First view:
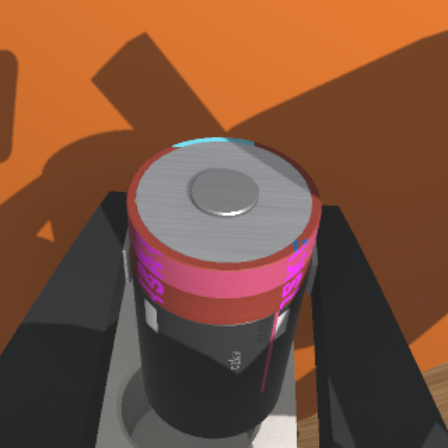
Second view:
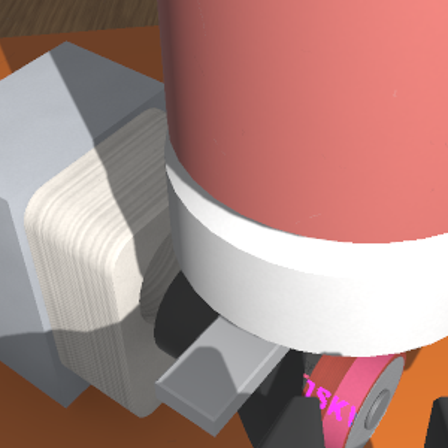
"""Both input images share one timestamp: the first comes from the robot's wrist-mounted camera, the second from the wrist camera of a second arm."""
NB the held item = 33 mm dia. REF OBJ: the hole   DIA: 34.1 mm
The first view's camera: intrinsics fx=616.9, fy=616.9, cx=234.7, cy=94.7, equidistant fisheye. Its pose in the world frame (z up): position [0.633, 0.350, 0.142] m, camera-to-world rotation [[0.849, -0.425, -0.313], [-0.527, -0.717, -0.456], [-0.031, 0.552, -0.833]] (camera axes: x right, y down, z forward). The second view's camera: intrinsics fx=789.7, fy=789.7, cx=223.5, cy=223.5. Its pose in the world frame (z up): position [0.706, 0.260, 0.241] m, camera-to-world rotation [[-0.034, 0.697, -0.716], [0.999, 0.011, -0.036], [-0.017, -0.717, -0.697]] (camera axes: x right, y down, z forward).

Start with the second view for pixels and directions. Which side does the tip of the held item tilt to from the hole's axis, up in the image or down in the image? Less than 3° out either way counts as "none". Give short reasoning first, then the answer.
Tip at (190, 300)
50 mm back along its center line: (338, 386)
If it were straight, that would be at (338, 386)
The difference has a component of 0.0 px down in the image
At about 3.83 px/mm, that's 0.0 / 3.83 = 0.0 mm
Its tail end leans asin(0.0 / 50) = 0° that way
=> none

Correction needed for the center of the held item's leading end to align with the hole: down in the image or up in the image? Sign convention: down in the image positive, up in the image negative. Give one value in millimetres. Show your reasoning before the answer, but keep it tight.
Tip at (190, 300), hole at (180, 270)
Gap along the axis ≈ 7.6 mm
Pushed straight in, it lands at (170, 288)
Its miss has a component of 21.1 px down in the image
Scale that way ≈ 3.4 px/mm
Offset = 21.1 / 3.4 = 6.2 mm
=> -6.2
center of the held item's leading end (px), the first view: (212, 378)
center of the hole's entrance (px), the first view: (190, 404)
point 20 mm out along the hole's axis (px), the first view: (190, 363)
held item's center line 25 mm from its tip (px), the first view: (216, 319)
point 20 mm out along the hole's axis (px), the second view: (234, 300)
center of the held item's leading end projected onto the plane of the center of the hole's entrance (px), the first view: (211, 393)
